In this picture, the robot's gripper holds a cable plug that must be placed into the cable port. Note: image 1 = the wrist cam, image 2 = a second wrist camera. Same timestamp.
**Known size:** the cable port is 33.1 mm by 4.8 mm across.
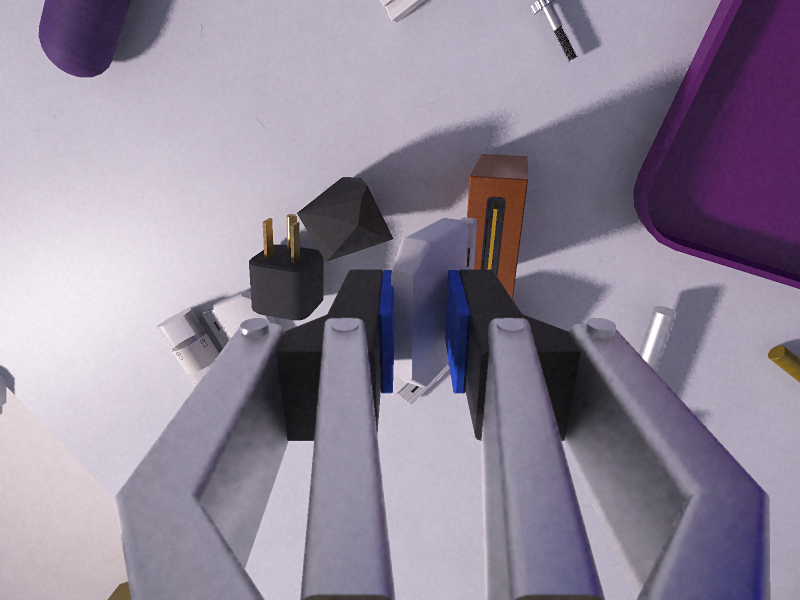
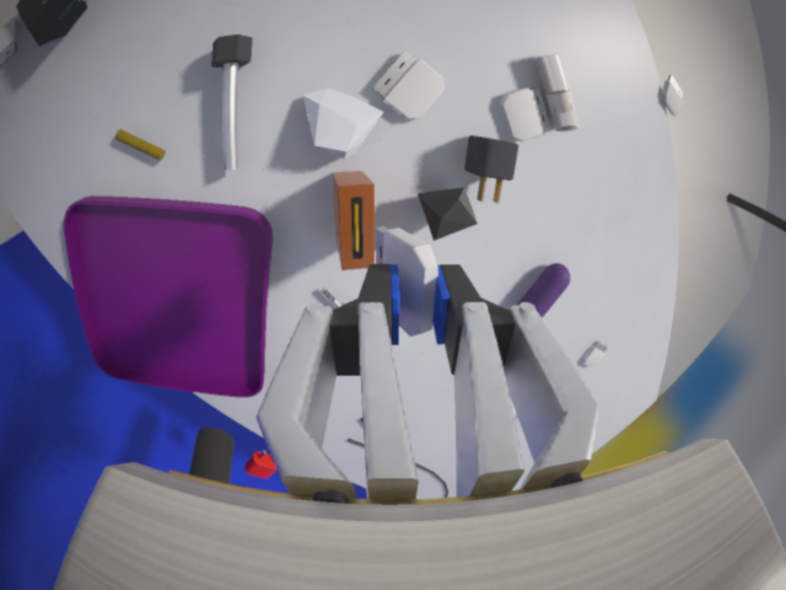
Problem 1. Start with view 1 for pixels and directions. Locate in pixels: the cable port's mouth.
[491, 247]
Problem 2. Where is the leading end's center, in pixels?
[466, 275]
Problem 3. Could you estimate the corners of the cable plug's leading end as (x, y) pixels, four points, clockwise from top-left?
[463, 216], [477, 218], [470, 330], [457, 326]
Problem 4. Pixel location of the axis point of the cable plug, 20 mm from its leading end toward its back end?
[433, 302]
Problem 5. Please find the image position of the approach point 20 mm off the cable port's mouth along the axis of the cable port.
[487, 267]
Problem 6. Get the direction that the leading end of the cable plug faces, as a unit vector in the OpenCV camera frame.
[0.50, -0.37, 0.78]
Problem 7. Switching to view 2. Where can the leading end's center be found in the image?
[379, 263]
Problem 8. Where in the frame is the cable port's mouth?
[357, 229]
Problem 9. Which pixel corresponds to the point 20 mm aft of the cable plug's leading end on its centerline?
[405, 282]
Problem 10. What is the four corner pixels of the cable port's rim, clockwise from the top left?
[352, 198], [361, 197], [362, 257], [353, 258]
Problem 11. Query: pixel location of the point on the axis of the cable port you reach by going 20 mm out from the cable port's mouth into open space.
[362, 242]
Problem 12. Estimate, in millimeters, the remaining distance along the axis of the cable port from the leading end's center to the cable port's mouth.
36.7 mm
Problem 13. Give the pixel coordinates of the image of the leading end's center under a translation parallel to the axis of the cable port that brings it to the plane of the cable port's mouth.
[366, 234]
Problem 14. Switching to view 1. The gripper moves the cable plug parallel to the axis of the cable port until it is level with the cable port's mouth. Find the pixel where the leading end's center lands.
[478, 236]
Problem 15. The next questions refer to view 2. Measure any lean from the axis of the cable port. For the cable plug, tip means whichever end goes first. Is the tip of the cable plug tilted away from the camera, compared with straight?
No
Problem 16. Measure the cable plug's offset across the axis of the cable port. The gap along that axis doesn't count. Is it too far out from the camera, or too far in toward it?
Too far out from the camera, 4.9 mm.
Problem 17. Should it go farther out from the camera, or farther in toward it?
Farther in toward the camera, 4.9 mm.
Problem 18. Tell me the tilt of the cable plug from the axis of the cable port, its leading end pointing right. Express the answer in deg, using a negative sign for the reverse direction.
-16.3
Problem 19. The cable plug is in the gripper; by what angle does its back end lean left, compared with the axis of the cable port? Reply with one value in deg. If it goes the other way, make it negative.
-16.3
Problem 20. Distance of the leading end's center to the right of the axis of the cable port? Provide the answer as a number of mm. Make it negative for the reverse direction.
3.3
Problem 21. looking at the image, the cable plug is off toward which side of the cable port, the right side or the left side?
the right side
